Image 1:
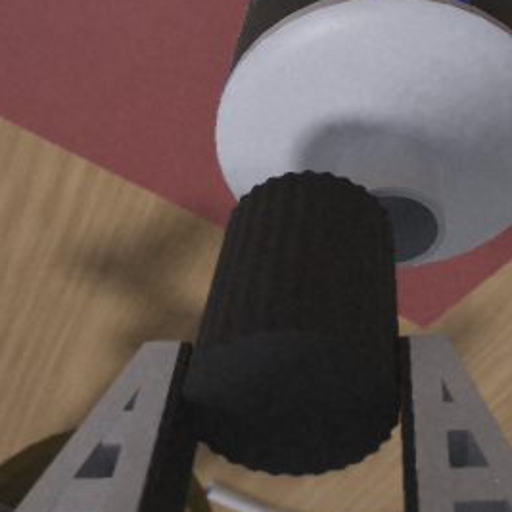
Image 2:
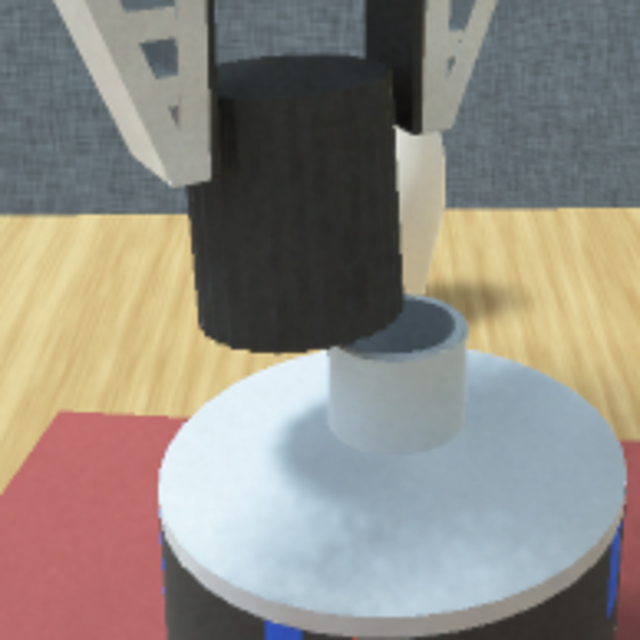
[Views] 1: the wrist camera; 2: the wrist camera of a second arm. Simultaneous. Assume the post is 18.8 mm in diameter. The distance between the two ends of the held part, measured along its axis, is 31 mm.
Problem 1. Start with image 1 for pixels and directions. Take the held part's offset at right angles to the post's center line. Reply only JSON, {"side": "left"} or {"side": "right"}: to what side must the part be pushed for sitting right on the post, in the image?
{"side": "right"}
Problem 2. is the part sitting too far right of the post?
no
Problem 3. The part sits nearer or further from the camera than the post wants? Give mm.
Nearer, 2.1 mm.
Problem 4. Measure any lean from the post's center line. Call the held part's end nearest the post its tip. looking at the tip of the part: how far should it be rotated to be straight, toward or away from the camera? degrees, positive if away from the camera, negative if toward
-6°
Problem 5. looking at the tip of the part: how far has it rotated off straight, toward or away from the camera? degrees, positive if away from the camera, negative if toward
+6°
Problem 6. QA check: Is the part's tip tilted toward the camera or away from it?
The tip is tilted 6° away from the camera.
